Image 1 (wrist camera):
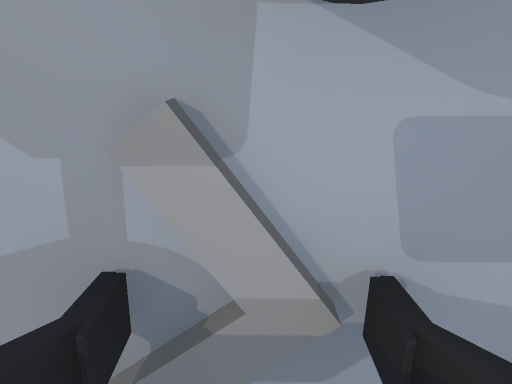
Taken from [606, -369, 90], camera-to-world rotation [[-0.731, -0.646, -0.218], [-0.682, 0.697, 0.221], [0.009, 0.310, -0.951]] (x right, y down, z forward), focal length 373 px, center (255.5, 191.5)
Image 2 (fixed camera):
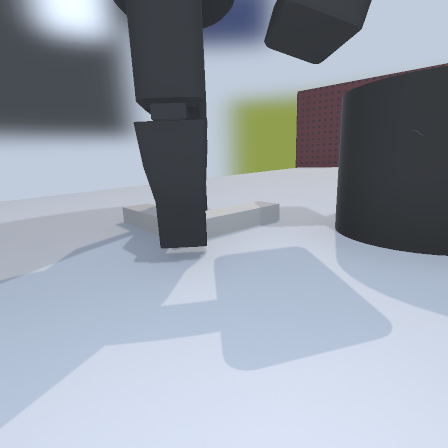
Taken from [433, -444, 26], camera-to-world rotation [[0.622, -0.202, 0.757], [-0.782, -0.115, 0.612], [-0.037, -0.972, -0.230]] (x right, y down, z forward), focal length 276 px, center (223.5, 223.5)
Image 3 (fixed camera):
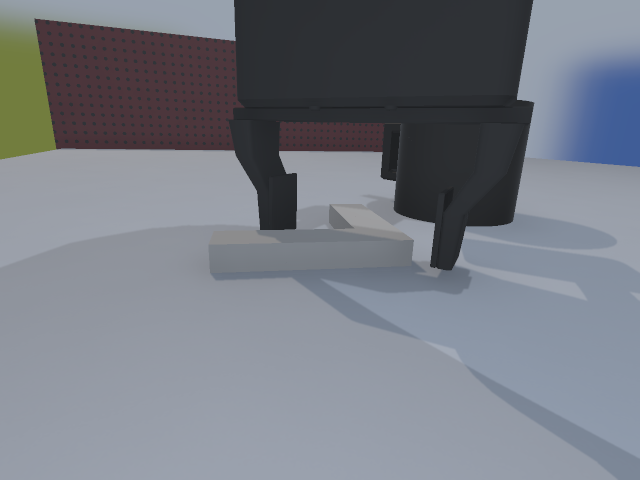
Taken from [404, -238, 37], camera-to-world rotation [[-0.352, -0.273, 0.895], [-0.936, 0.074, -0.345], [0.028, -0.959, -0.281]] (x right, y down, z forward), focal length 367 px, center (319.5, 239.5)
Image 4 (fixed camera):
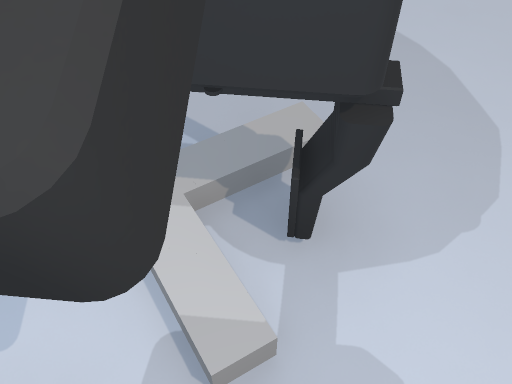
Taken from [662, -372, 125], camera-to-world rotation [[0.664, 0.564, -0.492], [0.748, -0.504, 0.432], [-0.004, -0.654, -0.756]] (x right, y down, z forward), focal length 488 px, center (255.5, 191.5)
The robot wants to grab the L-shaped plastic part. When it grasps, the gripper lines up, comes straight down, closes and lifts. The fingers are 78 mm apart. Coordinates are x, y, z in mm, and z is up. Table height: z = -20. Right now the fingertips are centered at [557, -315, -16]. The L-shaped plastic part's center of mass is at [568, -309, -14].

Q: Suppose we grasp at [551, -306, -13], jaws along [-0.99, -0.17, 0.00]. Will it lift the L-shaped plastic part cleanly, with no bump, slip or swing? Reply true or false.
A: true
